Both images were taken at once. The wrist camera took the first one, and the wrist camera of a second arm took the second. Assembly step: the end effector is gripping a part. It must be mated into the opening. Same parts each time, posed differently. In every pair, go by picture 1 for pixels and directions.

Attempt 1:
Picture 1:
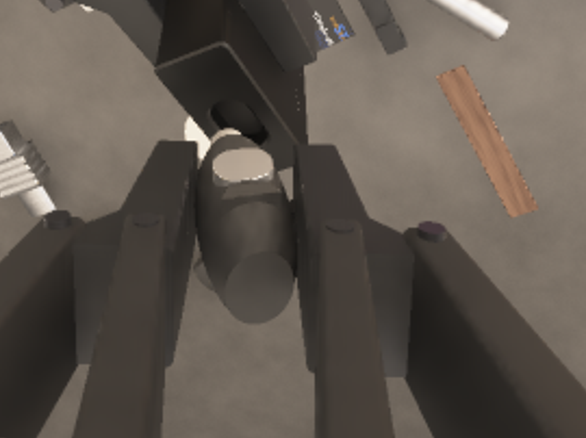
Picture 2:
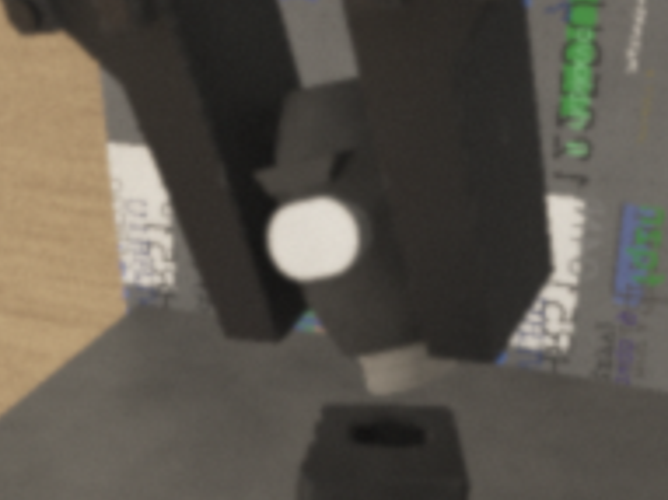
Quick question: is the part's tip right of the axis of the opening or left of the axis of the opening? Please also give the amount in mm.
Left, 2.7 mm

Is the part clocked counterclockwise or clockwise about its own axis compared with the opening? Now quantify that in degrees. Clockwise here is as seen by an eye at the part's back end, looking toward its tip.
Clockwise, 28°

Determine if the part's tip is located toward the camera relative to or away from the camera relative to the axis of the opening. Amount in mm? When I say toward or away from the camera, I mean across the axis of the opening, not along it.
Away, 1.8 mm

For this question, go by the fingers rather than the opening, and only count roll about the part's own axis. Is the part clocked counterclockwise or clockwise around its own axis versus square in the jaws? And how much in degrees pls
Counterclockwise, 1°

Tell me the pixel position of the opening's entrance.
(239, 127)

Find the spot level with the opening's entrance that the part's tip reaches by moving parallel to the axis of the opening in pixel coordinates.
(228, 131)

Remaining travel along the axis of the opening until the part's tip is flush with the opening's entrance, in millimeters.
7.5 mm

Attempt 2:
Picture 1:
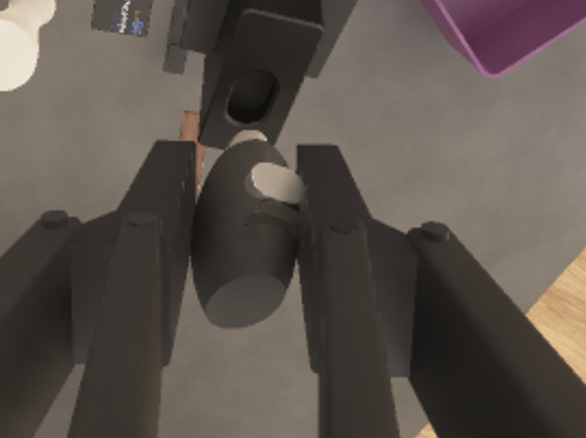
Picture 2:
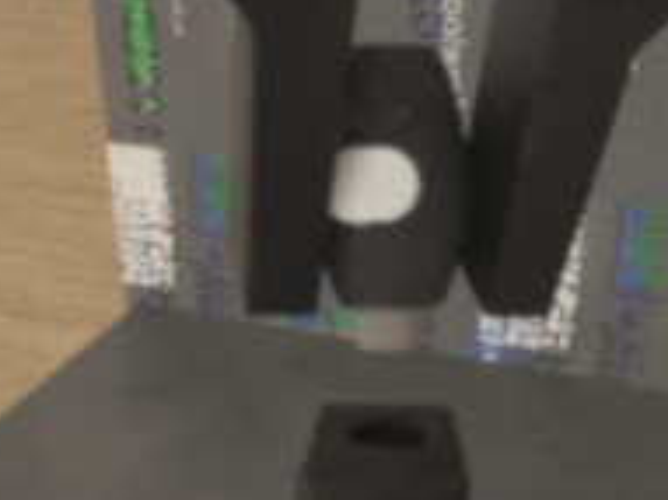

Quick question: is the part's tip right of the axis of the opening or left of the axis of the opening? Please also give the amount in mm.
Left, 2.0 mm

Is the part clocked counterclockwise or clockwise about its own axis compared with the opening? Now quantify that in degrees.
Clockwise, 10°

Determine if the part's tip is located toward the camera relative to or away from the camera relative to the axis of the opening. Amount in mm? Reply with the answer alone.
Away, 6.9 mm

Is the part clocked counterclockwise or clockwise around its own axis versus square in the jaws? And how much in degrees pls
Clockwise, 25°

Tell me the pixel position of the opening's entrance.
(251, 99)

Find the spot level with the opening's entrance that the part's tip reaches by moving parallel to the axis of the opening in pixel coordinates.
(243, 119)

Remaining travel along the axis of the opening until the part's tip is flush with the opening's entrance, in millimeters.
11.1 mm

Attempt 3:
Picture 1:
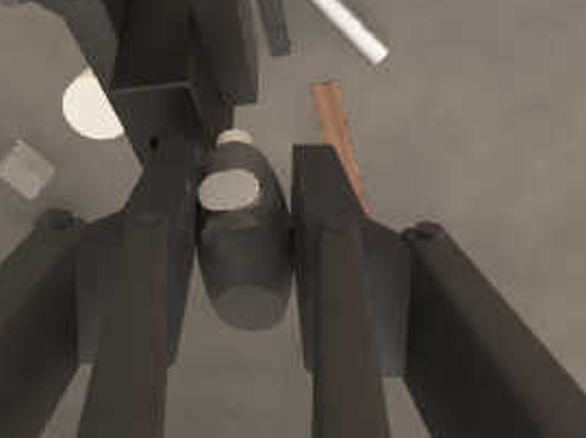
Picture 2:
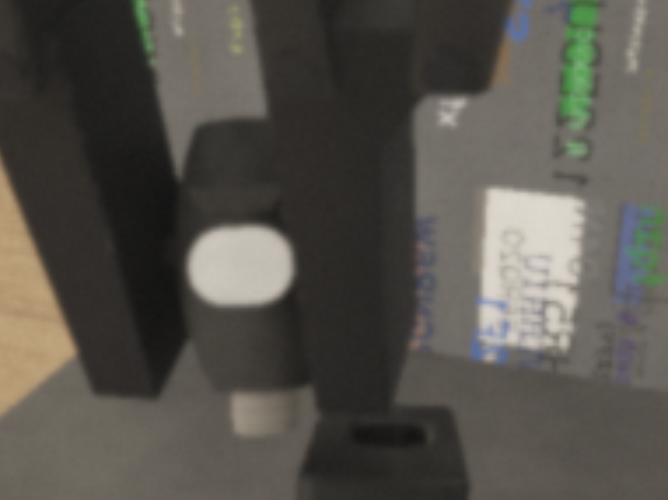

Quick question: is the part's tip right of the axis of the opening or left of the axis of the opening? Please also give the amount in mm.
Right, 15.5 mm

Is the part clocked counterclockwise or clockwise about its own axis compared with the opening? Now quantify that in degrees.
0°

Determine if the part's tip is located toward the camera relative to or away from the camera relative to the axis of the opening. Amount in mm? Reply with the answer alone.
Toward, 6.8 mm

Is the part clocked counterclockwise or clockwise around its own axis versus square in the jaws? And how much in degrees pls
Counterclockwise, 11°

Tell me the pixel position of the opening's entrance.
(174, 158)

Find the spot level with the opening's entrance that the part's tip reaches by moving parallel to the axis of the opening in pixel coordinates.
(237, 146)

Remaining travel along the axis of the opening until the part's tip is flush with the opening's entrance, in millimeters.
0.8 mm
